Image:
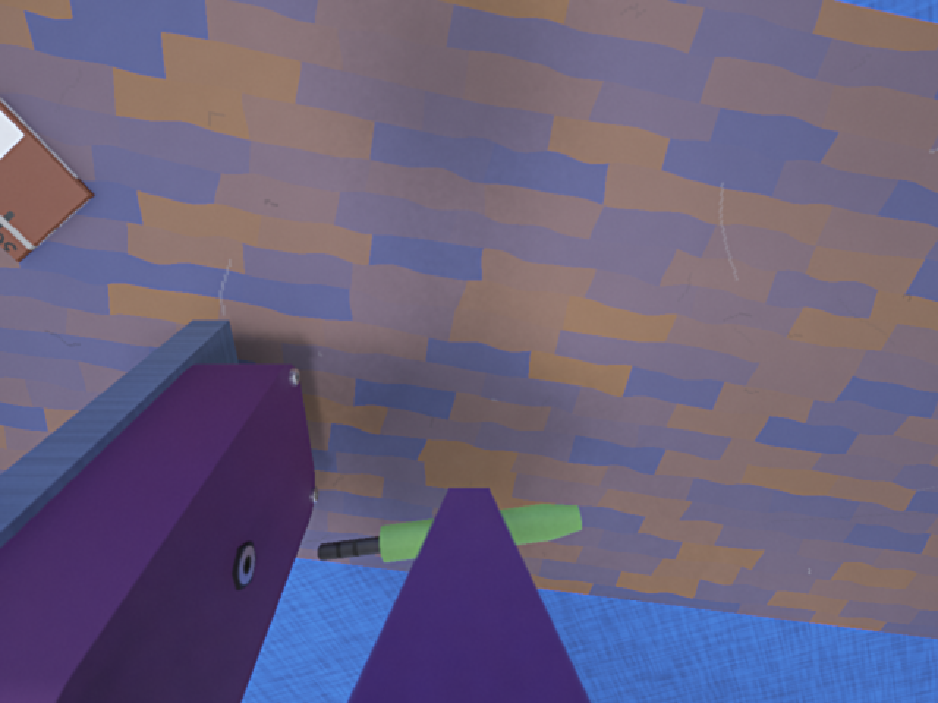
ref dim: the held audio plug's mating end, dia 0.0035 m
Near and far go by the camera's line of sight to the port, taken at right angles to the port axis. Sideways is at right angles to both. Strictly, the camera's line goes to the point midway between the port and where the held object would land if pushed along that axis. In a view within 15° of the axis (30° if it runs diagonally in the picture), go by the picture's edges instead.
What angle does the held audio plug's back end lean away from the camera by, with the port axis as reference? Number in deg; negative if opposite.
-5
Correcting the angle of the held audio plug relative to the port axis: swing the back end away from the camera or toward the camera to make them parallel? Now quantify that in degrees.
Away, 5°
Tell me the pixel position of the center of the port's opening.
[247, 565]
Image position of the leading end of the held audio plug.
[319, 552]
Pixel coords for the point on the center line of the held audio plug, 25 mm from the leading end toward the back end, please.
[435, 537]
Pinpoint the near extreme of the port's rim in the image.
[243, 565]
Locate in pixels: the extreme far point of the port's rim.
[250, 565]
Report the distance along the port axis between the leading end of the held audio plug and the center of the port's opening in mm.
15.2 mm
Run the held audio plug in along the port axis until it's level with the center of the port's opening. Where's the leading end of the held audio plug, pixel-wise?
[247, 552]
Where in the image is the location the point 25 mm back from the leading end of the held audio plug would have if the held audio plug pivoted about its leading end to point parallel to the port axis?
[436, 552]
